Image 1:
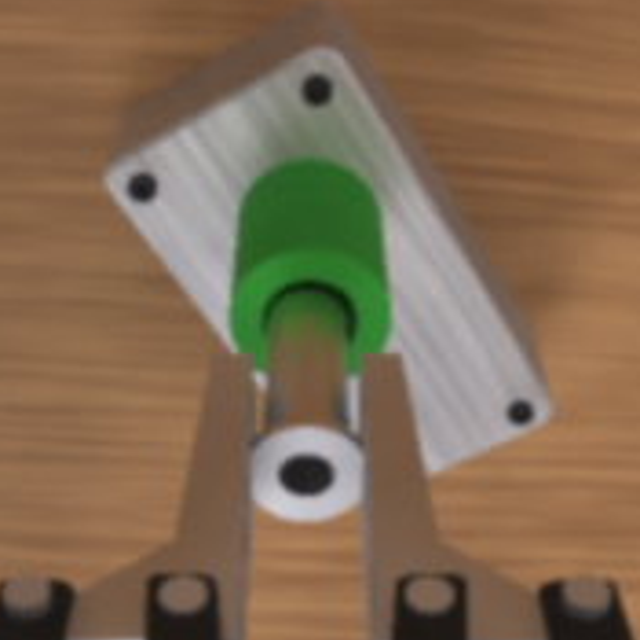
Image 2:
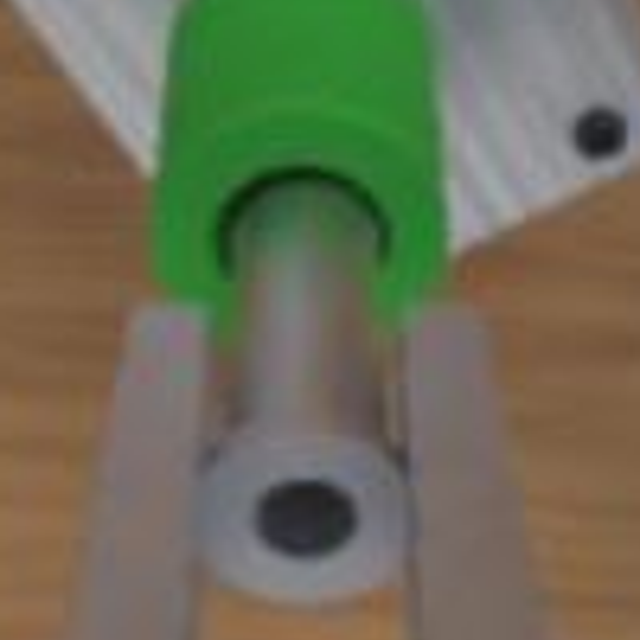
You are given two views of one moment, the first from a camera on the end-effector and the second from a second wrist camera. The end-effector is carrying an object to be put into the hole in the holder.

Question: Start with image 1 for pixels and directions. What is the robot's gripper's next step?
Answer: It's lined up and straight, so slide it straight in.
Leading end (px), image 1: (306, 323)
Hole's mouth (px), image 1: (310, 321)
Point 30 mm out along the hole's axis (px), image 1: (310, 467)
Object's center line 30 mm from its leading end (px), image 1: (306, 469)
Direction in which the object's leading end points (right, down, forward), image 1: [0.00, -0.61, 0.79]
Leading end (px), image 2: (305, 242)
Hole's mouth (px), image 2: (299, 242)
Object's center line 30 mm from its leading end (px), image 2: (305, 507)
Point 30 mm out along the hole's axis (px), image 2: (298, 508)
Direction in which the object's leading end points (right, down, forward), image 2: [0.00, -0.61, 0.79]
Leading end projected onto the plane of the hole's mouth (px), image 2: (305, 241)
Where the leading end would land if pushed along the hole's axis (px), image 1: (306, 322)
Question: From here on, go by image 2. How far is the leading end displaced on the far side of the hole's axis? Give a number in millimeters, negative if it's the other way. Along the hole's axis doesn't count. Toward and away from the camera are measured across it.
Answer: -0.1
